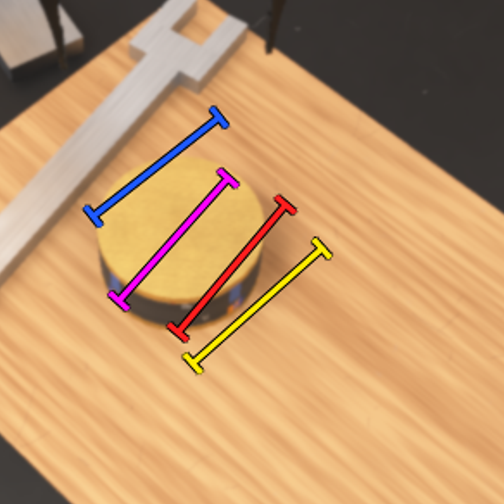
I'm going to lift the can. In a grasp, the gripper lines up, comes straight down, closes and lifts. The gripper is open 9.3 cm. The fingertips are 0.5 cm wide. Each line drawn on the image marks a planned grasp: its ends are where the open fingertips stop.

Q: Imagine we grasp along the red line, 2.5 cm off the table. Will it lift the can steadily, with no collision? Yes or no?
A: No
